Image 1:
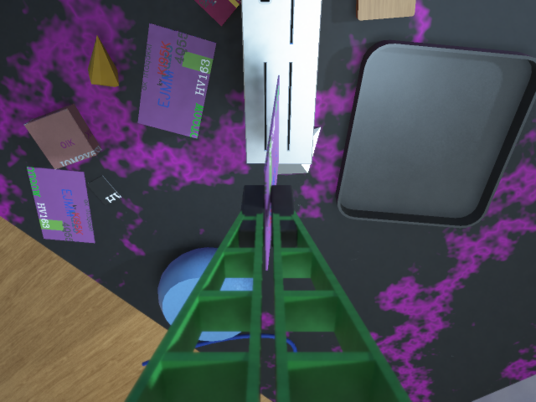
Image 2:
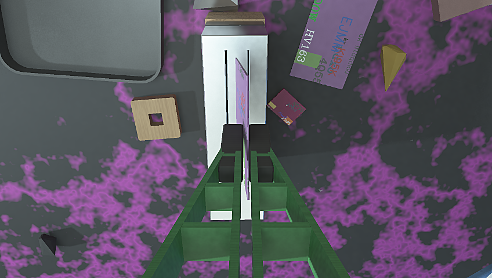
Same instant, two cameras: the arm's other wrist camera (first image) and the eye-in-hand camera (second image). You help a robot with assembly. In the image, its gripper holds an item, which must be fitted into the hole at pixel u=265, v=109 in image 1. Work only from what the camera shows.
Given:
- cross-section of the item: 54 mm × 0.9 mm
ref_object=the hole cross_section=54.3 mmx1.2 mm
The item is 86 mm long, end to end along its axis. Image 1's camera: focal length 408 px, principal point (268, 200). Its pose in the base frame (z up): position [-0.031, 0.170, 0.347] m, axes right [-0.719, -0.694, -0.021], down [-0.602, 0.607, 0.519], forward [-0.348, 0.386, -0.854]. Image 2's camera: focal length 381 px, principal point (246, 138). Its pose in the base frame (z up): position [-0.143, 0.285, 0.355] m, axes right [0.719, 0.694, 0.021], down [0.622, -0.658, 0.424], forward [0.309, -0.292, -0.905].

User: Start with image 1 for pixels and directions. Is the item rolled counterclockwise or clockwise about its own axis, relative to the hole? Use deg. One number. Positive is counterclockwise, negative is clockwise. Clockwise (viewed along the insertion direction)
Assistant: 0
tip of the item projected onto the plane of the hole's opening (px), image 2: (236, 90)
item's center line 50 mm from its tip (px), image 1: (272, 173)
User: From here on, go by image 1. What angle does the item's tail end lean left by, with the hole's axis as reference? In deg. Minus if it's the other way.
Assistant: 3
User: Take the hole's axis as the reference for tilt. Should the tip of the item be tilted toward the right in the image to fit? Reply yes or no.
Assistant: no
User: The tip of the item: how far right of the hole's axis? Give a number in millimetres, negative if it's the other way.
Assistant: 7.8
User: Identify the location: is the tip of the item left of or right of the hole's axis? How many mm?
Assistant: right, 7.8 mm
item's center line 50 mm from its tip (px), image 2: (242, 120)
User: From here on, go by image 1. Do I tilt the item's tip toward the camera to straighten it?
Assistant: No.
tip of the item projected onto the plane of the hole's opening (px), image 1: (278, 109)
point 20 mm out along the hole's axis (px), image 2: (249, 100)
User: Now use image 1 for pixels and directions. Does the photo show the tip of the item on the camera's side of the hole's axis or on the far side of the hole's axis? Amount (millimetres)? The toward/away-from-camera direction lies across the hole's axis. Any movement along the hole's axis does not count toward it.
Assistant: camera's side, 0.3 mm
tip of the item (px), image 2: (236, 101)
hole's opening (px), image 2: (248, 90)
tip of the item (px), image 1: (278, 121)
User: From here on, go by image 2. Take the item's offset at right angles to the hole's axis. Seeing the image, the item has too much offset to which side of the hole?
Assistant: The left
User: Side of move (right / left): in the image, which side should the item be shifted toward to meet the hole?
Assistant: Right
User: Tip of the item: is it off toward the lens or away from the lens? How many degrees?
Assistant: Away from the lens, 8°
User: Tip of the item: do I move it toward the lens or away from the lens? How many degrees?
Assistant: Toward the lens, 8°
